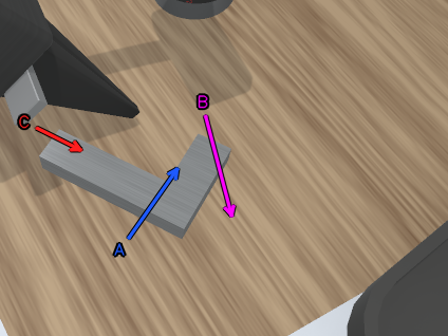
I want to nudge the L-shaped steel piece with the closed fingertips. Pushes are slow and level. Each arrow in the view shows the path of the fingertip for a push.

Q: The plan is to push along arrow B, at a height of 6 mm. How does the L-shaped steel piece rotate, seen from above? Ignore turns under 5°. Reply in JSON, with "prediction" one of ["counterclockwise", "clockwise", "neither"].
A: {"prediction": "clockwise"}
